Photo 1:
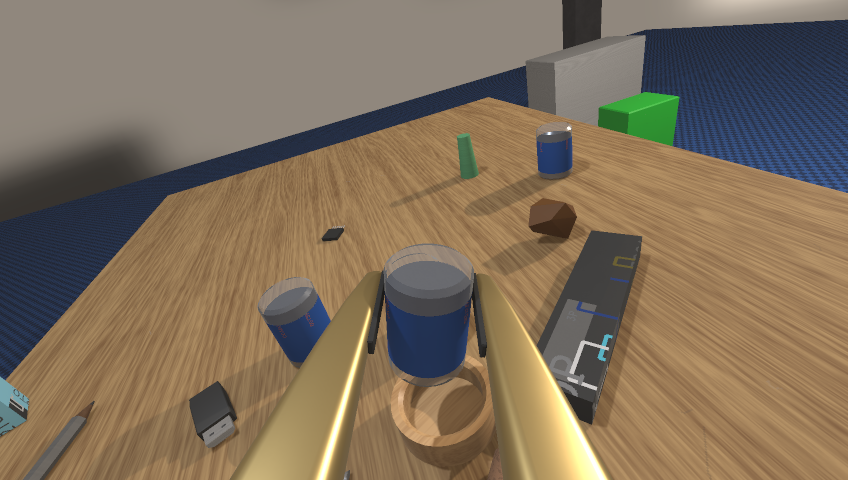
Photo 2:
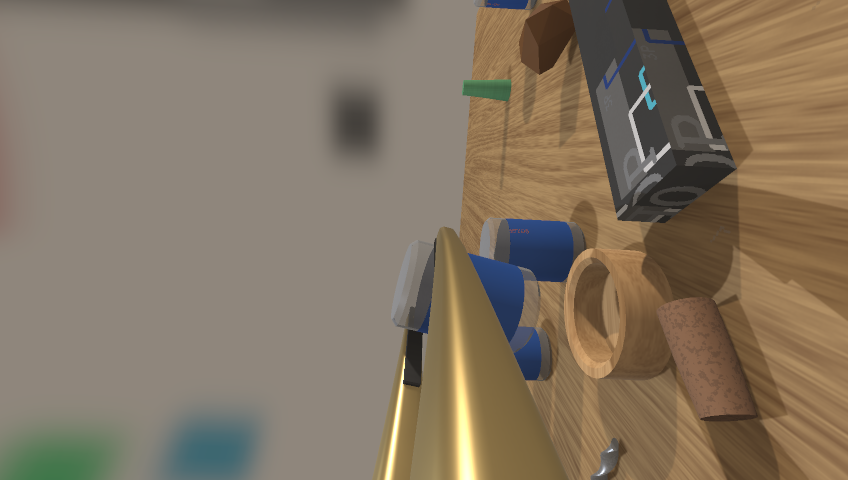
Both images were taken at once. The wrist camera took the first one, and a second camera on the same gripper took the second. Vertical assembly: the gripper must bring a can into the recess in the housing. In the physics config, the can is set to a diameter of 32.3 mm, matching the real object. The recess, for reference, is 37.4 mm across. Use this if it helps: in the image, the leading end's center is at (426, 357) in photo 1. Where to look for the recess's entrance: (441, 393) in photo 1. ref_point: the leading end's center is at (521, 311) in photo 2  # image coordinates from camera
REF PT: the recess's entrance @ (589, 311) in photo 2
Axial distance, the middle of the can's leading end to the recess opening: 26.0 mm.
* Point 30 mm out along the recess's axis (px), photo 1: (427, 349)
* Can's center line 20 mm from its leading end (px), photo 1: (427, 322)
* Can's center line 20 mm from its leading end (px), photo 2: (472, 298)
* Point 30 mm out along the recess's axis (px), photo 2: (511, 307)
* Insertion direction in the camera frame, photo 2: [1.00, 0.05, 0.02]
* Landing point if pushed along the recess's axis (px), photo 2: (589, 314)
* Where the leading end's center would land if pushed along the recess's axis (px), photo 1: (438, 394)

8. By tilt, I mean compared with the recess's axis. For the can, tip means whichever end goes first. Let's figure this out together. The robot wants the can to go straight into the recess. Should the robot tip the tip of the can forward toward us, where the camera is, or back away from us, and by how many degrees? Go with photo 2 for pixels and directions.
Forward toward us, 8 degrees.

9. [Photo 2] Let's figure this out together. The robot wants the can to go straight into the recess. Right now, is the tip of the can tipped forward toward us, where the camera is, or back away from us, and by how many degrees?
Back away from us, 8 degrees.

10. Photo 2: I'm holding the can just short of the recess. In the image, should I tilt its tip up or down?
Up

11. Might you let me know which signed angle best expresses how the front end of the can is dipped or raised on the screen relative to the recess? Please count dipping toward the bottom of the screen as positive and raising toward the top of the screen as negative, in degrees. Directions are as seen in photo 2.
+10°
